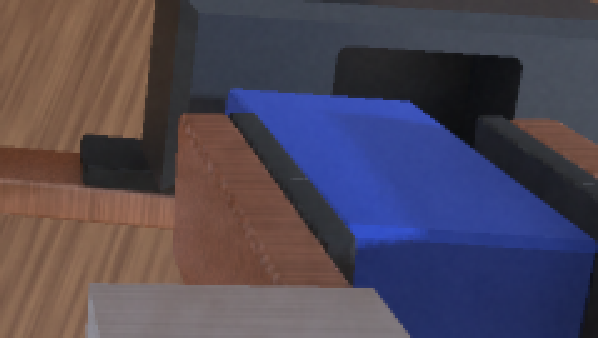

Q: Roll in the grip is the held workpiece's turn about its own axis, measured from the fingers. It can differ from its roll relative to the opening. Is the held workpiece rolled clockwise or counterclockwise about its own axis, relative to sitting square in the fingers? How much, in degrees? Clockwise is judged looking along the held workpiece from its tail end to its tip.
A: 4° clockwise
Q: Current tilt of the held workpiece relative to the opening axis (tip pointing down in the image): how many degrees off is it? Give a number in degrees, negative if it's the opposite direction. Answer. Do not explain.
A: -1
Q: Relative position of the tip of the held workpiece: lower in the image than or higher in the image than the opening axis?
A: lower
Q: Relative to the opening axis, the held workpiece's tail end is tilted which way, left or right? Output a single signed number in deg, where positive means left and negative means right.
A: -1
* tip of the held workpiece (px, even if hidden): x=311, y=144
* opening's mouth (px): x=423, y=106
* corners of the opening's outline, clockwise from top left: x=338, y=44, x=524, y=57, x=506, y=166, x=323, y=154
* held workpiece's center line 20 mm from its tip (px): x=386, y=224
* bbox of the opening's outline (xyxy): [323, 44, 524, 166]
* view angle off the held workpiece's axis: 25°
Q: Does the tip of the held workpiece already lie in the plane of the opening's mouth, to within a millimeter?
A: no
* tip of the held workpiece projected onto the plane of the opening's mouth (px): x=286, y=117
